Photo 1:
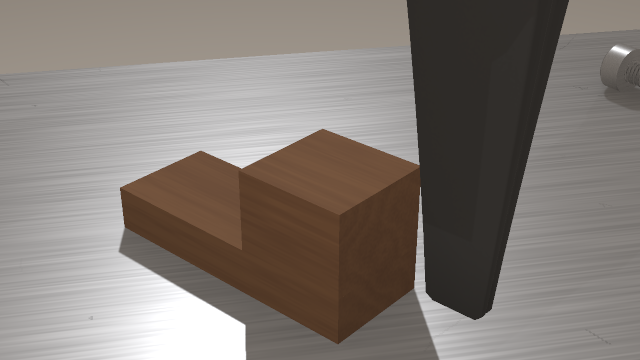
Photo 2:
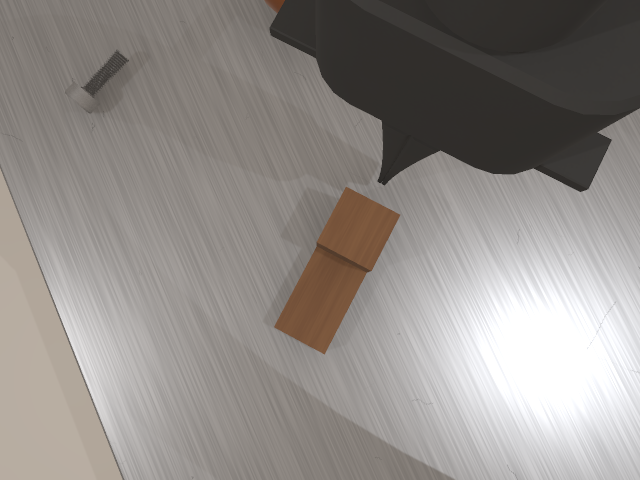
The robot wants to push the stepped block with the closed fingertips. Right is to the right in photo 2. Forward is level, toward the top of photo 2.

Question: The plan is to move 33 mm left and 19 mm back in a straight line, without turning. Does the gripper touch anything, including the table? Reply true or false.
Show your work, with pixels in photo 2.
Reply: Path of the gripper's tip: (386, 172) to (332, 202)
Height above the table: 15 mm to 15 mm
After 18 mm, a finger hits the stepped block at (361, 195).
Answer: true
